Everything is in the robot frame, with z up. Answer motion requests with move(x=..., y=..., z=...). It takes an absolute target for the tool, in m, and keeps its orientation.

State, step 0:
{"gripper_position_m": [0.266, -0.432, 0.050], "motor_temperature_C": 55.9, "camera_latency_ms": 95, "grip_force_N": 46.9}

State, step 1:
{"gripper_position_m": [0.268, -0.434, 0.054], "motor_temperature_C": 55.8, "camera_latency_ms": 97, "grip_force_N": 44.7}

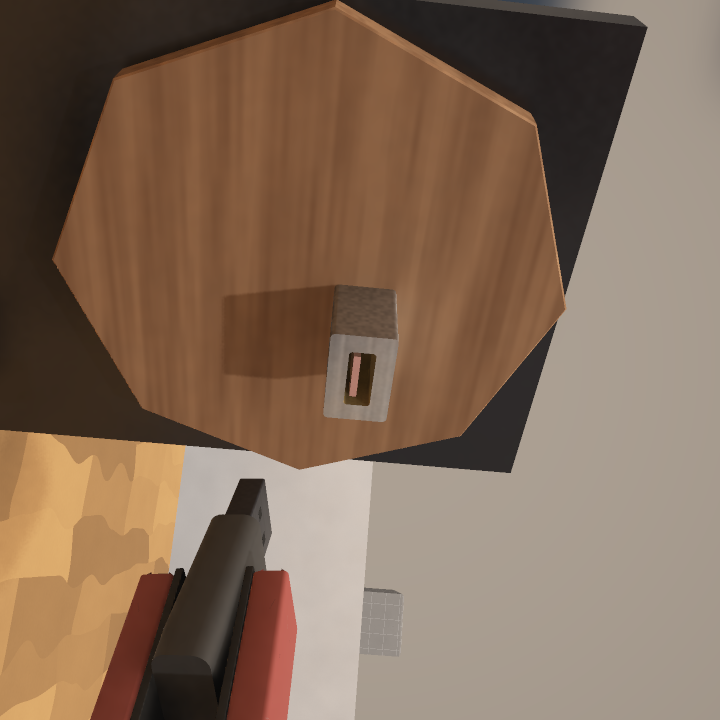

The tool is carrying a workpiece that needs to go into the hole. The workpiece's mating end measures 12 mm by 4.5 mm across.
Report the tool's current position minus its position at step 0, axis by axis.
[0.002, -0.002, 0.004]
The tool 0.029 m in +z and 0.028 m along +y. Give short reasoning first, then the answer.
Now at [0.268, -0.434, 0.054]
Move by [0.000, 0.028, 0.029]
x: 0.268 + 0.000 = 0.268
y: -0.434 + 0.028 = -0.406
z: 0.054 + 0.029 = 0.083
=> move(x=0.268, y=-0.406, z=0.083)
